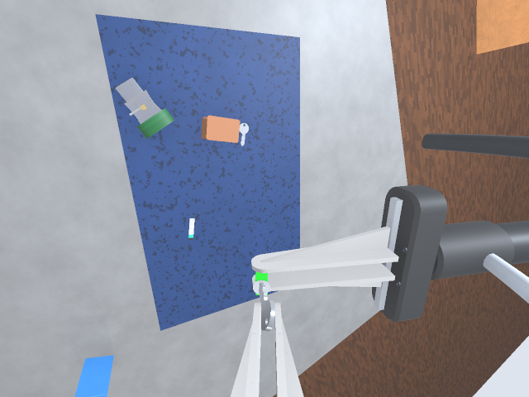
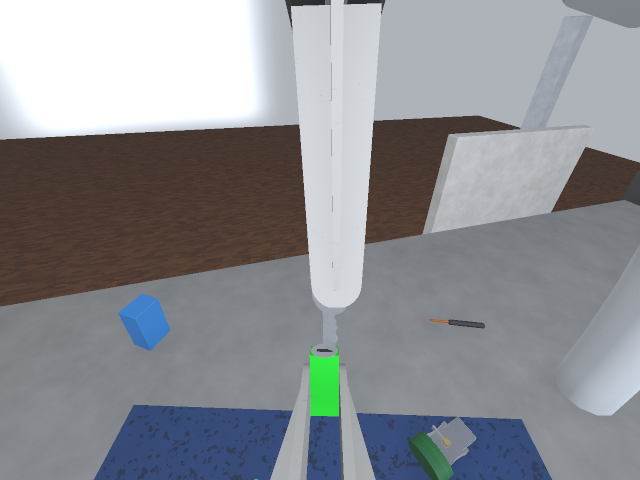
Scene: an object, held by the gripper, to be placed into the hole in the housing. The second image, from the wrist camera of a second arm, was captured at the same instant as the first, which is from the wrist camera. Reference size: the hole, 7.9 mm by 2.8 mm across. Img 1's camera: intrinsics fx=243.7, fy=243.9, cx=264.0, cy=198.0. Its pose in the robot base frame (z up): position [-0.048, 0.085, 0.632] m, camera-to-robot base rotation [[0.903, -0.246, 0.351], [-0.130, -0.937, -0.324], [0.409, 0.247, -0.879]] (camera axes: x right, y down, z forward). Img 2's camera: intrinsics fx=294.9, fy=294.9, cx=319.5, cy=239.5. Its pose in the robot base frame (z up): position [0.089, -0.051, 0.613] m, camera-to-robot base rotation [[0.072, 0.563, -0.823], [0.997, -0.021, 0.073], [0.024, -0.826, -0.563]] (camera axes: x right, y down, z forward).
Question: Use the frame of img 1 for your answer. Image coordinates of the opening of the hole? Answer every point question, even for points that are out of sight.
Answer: (261, 287)
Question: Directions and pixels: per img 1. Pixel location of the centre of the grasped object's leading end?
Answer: (261, 284)
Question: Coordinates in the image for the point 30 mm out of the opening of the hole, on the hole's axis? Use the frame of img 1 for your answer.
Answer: (260, 318)
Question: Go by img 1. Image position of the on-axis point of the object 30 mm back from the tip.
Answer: (267, 315)
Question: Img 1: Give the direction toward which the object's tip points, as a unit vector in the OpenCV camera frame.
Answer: [-0.15, -0.32, 0.93]
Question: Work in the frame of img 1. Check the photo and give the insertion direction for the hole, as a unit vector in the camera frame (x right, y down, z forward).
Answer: [0.02, -0.33, 0.94]
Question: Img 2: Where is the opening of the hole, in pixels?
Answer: (324, 350)
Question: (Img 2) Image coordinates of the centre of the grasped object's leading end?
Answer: (331, 348)
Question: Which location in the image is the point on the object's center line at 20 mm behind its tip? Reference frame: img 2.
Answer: (330, 314)
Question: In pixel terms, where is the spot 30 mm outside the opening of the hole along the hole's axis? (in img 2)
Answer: (324, 293)
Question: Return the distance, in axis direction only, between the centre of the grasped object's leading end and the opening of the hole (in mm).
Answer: 1.0 mm
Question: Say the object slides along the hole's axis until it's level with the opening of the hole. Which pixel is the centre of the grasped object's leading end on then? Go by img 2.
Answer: (331, 350)
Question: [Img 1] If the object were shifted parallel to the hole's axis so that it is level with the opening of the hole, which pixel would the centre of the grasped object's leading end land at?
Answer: (261, 283)
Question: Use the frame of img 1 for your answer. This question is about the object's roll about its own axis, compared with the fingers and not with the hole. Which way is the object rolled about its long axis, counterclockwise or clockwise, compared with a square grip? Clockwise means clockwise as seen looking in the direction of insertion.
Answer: clockwise
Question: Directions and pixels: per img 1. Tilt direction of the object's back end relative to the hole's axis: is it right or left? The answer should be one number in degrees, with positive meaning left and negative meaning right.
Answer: -10
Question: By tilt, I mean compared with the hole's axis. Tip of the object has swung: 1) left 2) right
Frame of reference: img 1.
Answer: 1
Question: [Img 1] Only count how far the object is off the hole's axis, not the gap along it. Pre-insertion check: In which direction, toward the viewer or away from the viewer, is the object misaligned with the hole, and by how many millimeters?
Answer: Toward the viewer, 3.3 mm
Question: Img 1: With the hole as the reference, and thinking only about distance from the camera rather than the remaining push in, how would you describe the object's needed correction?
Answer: Further from the camera
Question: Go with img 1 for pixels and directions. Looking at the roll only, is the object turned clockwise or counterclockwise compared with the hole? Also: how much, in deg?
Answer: clockwise, 23 deg
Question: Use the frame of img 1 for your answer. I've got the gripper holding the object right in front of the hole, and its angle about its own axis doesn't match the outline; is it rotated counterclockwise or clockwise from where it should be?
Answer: It's rotated 23° clockwise from where it should be.
